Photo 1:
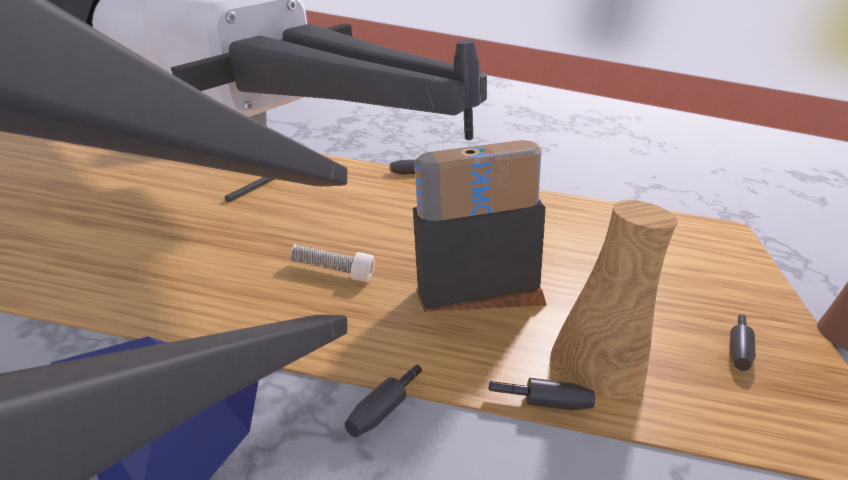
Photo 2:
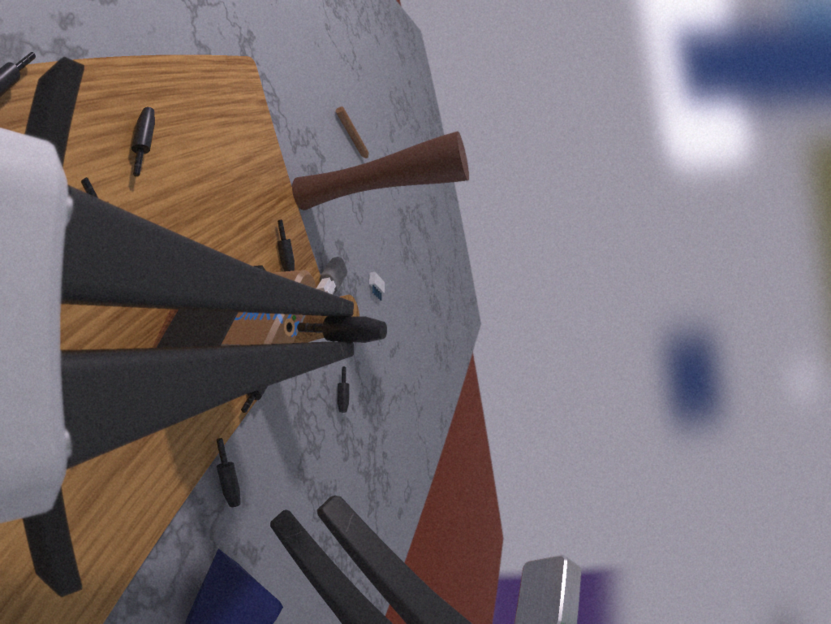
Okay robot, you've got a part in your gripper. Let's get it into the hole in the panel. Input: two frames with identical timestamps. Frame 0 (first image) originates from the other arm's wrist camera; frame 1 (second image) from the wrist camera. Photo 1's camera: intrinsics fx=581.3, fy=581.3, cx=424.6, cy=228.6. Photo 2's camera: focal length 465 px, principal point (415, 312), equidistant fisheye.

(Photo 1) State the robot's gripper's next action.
It's lined up and straight, so slide it straight in.
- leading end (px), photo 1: (469, 139)
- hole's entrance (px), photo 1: (470, 152)
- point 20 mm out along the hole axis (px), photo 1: (469, 101)
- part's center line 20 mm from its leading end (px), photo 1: (467, 87)
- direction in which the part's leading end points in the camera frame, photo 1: [0.07, 0.85, 0.52]
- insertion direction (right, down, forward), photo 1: [0.05, 0.86, 0.50]
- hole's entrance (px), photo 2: (289, 327)
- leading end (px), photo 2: (298, 327)
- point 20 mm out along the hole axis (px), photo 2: (332, 327)
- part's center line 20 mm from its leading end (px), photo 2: (343, 328)
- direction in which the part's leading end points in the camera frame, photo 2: [-0.93, -0.01, 0.38]
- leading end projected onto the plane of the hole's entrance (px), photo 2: (288, 327)
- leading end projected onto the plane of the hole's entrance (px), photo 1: (469, 151)
